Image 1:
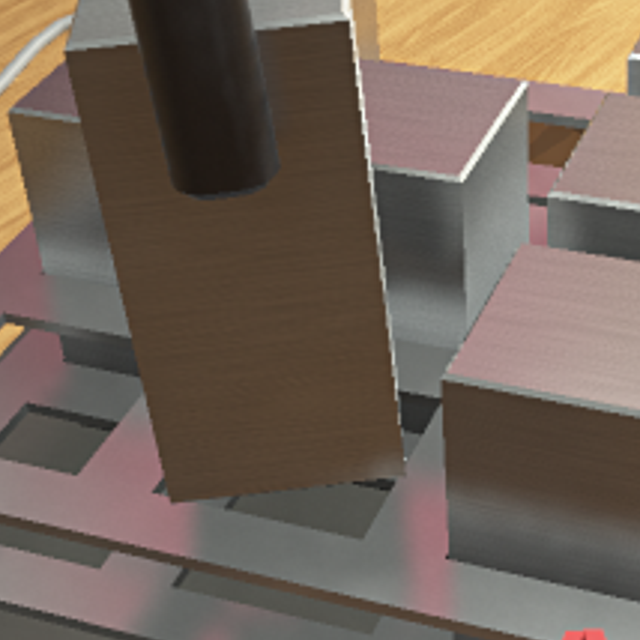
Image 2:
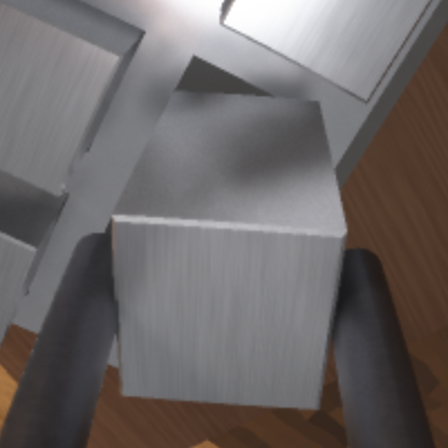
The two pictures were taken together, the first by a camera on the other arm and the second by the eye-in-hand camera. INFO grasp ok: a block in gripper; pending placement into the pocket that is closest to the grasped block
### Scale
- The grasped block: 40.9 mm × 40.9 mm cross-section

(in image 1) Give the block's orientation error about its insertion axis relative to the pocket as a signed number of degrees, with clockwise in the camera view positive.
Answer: -25°

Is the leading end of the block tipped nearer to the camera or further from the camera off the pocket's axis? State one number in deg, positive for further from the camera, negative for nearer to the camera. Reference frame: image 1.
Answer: -4

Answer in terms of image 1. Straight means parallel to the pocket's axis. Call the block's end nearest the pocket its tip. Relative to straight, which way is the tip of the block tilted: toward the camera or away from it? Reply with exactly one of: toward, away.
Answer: toward

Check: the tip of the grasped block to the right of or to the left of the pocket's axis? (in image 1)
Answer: left

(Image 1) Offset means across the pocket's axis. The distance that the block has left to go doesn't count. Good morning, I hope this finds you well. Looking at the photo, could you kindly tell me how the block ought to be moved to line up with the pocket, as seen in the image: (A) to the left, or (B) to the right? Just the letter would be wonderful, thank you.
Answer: B

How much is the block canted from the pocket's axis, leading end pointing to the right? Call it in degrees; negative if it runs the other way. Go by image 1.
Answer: 2

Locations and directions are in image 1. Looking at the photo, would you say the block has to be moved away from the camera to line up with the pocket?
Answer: Yes

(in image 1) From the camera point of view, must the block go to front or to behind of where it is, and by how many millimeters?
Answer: To behind, 5.6 mm

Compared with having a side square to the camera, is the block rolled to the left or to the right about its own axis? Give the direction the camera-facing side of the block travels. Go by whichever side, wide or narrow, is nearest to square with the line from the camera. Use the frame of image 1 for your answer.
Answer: left
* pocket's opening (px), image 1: [301, 444]
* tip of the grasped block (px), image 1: [288, 424]
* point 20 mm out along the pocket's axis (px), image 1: [291, 360]
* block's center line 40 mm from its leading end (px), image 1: [255, 233]
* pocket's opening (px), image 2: [223, 145]
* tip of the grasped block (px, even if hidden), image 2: [242, 160]
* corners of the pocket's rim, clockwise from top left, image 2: [193, 54], [316, 118], [250, 228], [132, 173]
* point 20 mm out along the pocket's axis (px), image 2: [222, 166]
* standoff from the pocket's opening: 9.8 mm
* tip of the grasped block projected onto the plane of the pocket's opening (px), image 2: [241, 150]
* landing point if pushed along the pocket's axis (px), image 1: [294, 464]
